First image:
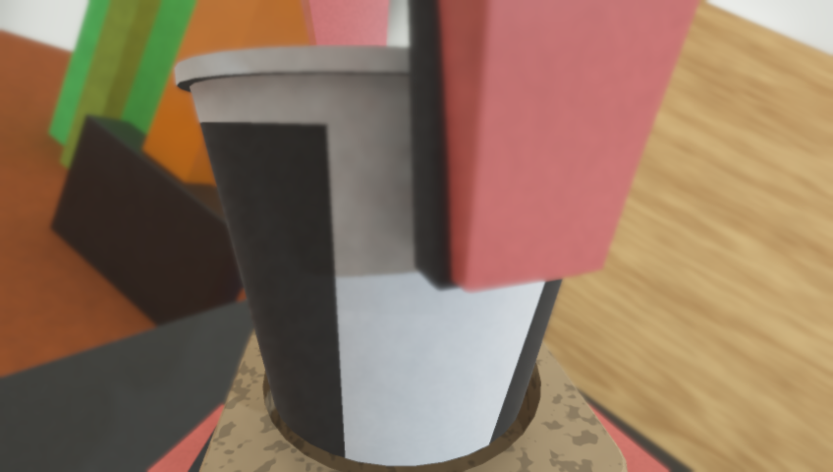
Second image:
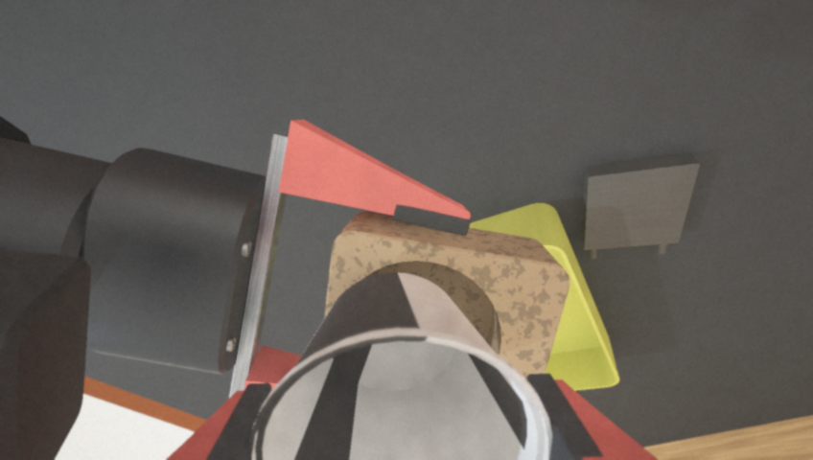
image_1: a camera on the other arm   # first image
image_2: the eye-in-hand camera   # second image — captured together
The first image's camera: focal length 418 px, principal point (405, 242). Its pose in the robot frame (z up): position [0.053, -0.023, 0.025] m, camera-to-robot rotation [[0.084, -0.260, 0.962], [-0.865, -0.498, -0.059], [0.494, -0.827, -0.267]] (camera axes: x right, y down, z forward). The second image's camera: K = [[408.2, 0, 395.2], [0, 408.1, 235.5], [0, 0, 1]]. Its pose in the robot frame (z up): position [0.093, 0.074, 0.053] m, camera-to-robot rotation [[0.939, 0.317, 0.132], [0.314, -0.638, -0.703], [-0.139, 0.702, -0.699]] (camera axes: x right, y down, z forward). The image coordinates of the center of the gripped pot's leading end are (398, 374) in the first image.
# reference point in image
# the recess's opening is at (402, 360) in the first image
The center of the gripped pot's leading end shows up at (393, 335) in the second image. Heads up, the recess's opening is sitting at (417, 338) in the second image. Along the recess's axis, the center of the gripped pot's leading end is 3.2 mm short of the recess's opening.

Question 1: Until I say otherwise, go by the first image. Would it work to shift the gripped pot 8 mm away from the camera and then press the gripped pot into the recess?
No. Tilt the gripped pot's back end 8.0° toward the camera, pivoting on its leading end. Then make that move, and push it straight in.
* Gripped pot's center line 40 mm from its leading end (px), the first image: (404, 150)
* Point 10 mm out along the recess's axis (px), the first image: (402, 318)
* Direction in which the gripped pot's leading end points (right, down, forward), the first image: [-0.03, 0.97, 0.25]
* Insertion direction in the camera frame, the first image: [-0.01, 0.93, 0.38]
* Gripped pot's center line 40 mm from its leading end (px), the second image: (400, 432)
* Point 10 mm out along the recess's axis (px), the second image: (416, 355)
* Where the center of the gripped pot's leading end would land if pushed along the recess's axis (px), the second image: (394, 330)
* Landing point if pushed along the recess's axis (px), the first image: (398, 387)
